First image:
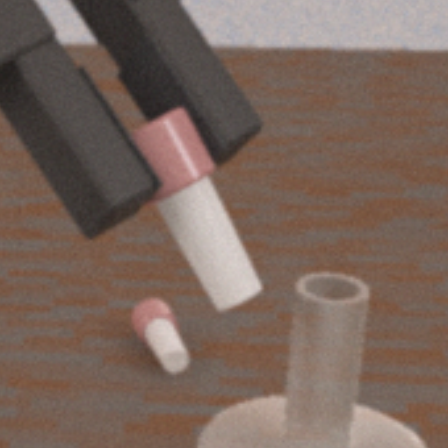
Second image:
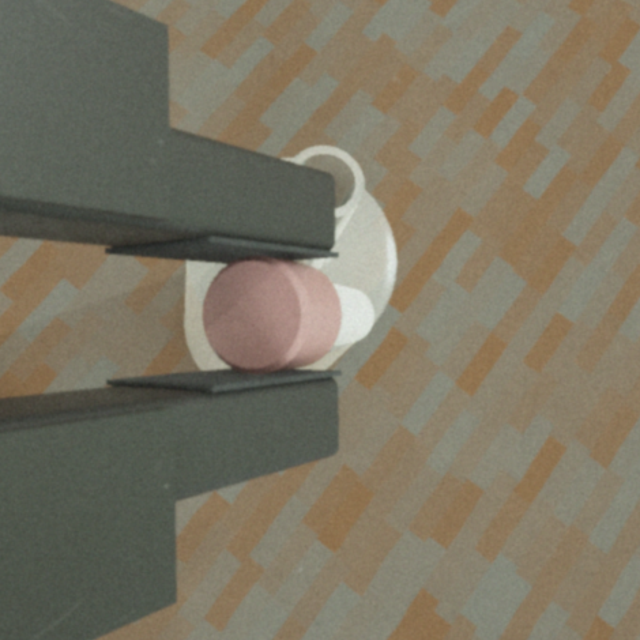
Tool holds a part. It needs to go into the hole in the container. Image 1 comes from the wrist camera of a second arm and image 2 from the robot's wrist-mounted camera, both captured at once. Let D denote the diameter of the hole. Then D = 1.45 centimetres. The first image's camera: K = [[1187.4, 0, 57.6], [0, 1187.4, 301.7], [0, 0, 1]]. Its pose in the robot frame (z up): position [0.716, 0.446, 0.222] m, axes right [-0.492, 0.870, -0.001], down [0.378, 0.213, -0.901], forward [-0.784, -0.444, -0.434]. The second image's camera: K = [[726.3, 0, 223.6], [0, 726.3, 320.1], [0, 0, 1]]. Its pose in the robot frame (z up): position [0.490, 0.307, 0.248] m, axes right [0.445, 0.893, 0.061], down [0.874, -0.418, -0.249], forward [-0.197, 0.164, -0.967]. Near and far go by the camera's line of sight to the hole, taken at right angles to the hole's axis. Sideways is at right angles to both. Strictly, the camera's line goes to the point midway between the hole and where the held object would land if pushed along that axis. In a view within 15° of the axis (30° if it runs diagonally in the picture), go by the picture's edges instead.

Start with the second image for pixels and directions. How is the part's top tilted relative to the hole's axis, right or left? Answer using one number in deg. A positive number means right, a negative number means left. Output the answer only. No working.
-19
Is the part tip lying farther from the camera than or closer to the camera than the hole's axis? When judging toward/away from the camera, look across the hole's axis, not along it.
closer
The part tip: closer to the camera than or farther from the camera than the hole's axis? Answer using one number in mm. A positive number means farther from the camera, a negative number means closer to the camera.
-28.4
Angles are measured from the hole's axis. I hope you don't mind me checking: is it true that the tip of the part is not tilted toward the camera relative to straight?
Yes
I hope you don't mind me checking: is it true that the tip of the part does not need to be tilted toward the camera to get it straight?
No
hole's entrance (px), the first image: (332, 288)
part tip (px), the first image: (239, 298)
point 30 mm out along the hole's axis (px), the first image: (344, 178)
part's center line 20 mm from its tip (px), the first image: (200, 225)
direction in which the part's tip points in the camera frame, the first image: [0.48, 0.87, 0.08]
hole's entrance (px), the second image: (325, 181)
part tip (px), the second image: (347, 315)
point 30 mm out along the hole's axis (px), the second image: (355, 115)
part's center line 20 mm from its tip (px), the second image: (313, 315)
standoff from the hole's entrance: 7.1 mm
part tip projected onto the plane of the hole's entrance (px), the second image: (340, 323)
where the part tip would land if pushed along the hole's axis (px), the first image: (237, 324)
